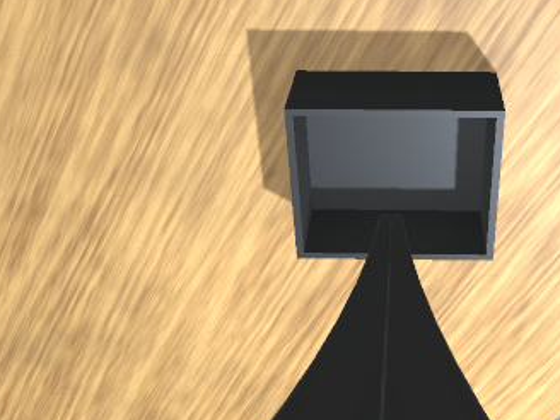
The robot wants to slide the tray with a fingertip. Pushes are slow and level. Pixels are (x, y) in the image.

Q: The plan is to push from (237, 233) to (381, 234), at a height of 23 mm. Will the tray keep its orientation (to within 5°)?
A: No.
